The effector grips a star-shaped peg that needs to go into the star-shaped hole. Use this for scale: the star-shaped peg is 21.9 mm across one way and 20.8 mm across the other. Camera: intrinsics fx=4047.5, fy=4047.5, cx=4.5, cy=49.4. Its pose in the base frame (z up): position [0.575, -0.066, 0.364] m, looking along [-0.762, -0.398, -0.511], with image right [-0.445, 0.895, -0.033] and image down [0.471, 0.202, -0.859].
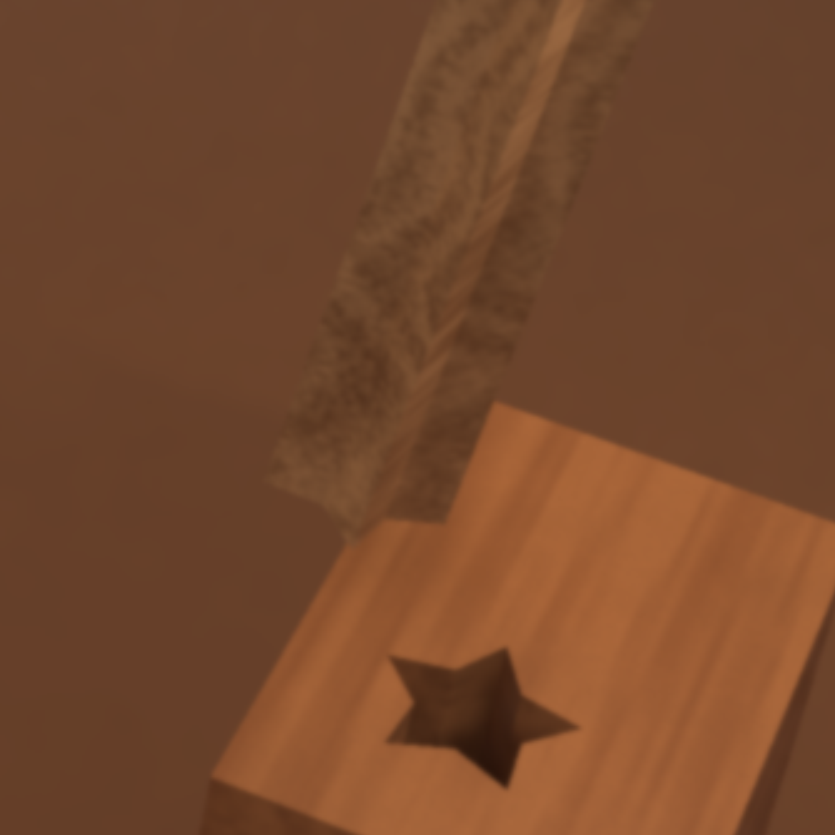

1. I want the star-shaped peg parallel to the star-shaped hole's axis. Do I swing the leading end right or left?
right

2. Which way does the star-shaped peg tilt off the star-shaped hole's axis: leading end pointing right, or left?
left

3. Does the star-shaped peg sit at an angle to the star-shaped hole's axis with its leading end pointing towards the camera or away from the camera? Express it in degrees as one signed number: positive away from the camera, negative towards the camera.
1.3

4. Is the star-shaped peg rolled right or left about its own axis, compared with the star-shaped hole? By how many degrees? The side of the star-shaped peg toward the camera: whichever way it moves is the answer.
left, 17.4°

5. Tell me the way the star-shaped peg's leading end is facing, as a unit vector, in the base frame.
[0.01, -0.27, -0.96]

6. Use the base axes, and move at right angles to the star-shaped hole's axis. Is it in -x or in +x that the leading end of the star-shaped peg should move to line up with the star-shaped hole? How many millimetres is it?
+x, 19.4 mm

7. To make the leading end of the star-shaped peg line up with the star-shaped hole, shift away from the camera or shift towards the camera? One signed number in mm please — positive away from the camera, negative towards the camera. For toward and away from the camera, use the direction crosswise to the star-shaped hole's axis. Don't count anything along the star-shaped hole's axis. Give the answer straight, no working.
-24.5

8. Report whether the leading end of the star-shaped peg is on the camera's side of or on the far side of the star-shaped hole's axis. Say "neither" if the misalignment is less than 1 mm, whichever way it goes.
far side

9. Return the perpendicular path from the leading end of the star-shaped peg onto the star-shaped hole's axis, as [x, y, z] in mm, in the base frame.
[19.4, 23.8, -3.7]

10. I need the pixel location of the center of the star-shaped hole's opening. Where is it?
(473, 711)

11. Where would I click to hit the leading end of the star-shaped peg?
(355, 482)

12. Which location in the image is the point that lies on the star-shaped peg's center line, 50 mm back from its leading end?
(477, 158)

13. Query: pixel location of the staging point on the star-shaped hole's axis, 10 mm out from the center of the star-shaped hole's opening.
(489, 646)

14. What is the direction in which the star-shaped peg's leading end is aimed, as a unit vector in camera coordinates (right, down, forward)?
[-0.22, 0.78, 0.59]

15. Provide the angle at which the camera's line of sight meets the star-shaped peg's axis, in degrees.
49.5°

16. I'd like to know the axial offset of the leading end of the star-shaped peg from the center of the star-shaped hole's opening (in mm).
8.4 mm

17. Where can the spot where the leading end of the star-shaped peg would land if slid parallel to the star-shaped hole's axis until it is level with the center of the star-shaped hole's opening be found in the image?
(343, 536)
